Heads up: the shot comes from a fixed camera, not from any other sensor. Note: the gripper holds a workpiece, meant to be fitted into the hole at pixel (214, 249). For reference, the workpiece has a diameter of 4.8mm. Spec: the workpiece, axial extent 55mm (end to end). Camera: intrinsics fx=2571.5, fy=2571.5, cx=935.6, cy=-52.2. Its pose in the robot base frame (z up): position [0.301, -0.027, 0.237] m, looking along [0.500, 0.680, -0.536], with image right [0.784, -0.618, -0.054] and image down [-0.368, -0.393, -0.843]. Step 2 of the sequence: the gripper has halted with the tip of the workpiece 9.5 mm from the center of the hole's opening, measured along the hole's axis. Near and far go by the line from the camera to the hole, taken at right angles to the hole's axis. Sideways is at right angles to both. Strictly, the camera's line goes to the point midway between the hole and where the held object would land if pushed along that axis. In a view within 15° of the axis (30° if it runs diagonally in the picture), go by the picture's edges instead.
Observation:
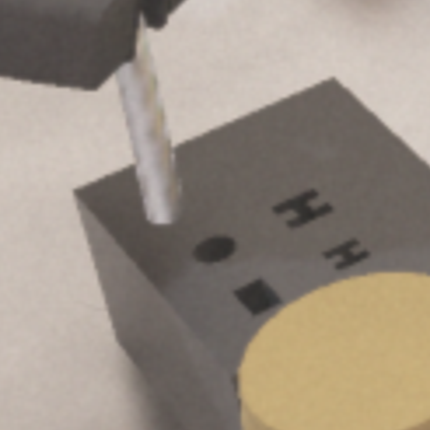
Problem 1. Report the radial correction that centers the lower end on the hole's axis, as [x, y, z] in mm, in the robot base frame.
[5.1, 1.1, 0.0]
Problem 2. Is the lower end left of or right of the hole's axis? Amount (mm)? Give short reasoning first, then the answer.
Lower end at [166, 213], hole at [214, 249]
Gap along the axis ≈ 9.5 mm
Pushed straight in, it lands at [182, 270]
Its miss has a component of 36.9 px left
Scale that way ≈ 7.98 px/mm
Offset = 36.9 / 7.98 = 4.6 mm
So: Left, 4.6 mm
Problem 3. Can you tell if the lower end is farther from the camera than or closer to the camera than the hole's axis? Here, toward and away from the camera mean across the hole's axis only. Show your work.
Lower end at [166, 213], hole at [214, 249]
Gap along the axis ≈ 9.5 mm
Pushed straight in, it lands at [182, 270]
Its miss has a component of 11.3 px closer to the camera
Scale that way ≈ 4.54 px/mm
Offset = 11.3 / 4.54 = 2.5 mm
So: Closer
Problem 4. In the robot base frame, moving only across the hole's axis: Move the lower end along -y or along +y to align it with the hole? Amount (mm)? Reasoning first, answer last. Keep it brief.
Move right ≈ 4.6 mm, along [0.96, -0.27, 0.00]
Move farther from the camera ≈ 2.5 mm, along [0.27, 0.96, 0.00]
y: 4.6 × -0.27 + 2.5 × 0.96 = 1.2 mm
So: +y, 1.2 mm
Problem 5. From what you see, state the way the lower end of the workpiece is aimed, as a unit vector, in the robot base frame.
[-0.04, -0.03, -1.00]
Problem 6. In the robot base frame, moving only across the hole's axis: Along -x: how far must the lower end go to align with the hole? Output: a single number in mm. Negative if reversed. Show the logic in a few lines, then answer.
Move right ≈ 4.6 mm, along [0.96, -0.27, 0.00]
Move farther from the camera ≈ 2.5 mm, along [0.27, 0.96, 0.00]
x: 4.6 × 0.96 + 2.5 × 0.27 = 5.1 mm
So: -5.1
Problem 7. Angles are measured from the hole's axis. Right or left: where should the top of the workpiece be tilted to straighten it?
left
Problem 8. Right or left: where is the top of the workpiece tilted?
right
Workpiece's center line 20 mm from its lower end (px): [137, 82]
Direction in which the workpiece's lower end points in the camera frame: [0.04, 0.87, 0.50]
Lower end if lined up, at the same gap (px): [199, 192]
